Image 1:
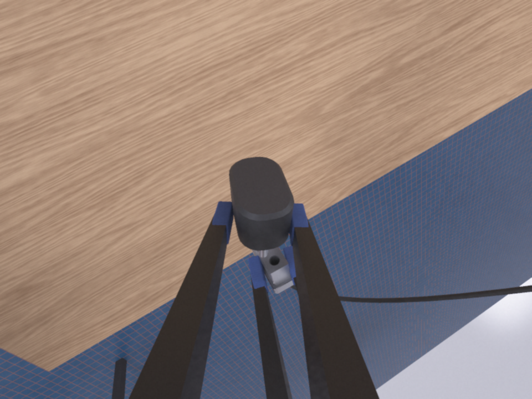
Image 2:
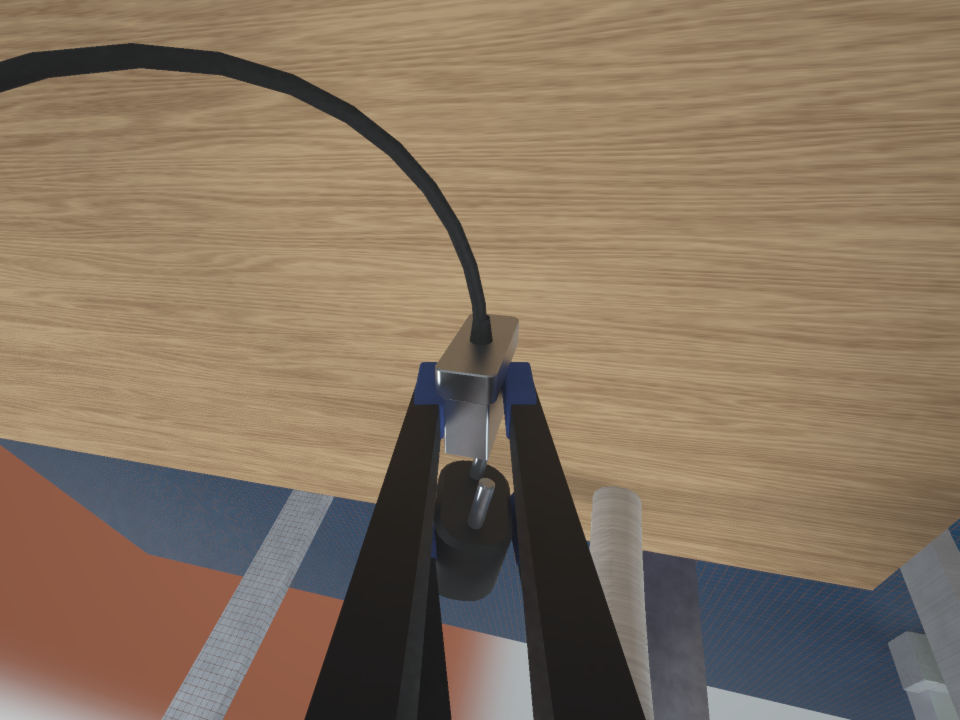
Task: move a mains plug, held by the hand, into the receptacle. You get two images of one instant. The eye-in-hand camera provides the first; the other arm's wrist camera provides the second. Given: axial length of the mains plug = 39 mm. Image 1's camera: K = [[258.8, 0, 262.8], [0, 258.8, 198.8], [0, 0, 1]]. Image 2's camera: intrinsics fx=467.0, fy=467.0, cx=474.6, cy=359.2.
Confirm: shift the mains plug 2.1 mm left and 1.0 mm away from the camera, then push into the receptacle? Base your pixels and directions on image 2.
Not yet. Swing the mains plug's tail end 12° right, pivoting on its leading end. Turn it 13° counterclockwise, as seen from its tail end. Then make that move, and slide it straight in.
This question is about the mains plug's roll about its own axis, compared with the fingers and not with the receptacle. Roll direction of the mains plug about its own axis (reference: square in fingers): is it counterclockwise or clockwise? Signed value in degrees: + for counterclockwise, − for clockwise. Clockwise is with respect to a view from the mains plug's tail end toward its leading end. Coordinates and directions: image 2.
14
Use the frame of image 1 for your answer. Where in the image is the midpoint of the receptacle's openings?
(266, 246)
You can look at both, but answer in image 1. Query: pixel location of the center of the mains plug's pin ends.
(258, 237)
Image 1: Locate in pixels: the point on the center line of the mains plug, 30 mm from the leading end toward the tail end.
(259, 197)
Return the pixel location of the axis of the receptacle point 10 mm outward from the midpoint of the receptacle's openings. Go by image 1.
(263, 237)
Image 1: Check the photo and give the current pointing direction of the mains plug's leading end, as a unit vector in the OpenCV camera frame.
[-0.02, 0.68, 0.74]
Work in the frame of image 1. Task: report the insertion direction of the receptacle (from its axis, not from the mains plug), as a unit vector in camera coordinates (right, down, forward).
[0.18, 0.63, 0.75]
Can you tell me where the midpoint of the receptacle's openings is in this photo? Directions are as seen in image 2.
(480, 420)
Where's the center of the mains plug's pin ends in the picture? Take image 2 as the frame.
(487, 458)
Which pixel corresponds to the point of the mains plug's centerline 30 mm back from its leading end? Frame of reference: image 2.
(465, 532)
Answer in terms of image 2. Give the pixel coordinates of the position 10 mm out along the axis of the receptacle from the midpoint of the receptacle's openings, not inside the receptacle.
(479, 450)
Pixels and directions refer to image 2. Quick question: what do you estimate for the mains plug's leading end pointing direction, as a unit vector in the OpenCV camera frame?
[0.21, -0.86, -0.47]
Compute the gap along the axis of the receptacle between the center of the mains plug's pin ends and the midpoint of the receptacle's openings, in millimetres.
12.0 mm
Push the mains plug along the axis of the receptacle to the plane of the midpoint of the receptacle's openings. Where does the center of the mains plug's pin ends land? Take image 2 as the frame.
(488, 423)
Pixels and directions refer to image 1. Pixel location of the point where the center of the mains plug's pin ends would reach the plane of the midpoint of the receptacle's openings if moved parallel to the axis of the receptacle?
(263, 249)
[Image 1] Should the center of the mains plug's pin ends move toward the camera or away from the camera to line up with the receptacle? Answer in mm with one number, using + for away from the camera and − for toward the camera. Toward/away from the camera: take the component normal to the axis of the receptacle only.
0.9
